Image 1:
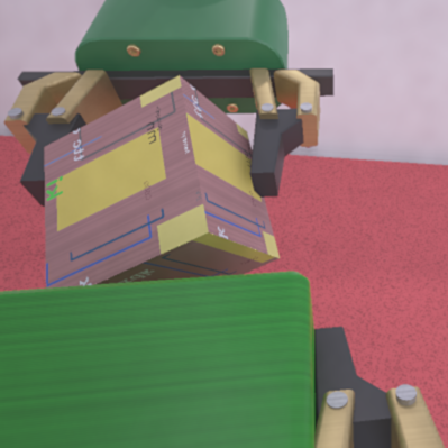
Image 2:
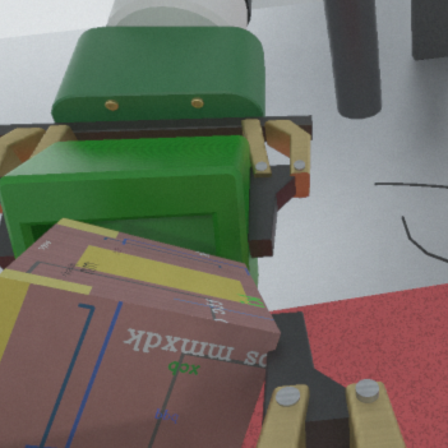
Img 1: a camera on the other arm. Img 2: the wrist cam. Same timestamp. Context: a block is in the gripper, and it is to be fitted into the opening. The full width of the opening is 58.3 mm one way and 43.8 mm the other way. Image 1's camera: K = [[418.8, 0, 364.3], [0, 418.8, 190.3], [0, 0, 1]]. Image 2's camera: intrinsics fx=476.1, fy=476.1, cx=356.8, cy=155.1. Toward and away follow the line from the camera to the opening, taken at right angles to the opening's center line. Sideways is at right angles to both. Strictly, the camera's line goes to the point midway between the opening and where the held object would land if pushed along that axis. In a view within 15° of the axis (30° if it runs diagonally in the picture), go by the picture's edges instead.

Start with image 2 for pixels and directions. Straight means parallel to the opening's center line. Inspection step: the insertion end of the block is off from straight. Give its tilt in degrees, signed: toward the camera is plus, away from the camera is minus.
-19°

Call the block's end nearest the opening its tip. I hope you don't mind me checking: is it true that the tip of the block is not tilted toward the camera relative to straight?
Yes

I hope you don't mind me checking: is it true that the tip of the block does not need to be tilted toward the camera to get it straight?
No

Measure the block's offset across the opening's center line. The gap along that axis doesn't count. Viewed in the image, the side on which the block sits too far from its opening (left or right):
Right

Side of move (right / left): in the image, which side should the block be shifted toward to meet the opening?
Left

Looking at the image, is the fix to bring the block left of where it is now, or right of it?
The fix is to bring it left.

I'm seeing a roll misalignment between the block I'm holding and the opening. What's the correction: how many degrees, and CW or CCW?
24° CCW

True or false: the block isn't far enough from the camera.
True

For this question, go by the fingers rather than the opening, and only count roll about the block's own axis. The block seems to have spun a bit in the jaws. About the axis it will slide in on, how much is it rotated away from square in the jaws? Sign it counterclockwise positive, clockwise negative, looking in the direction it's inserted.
-22°

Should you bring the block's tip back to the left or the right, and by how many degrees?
The right, 5°
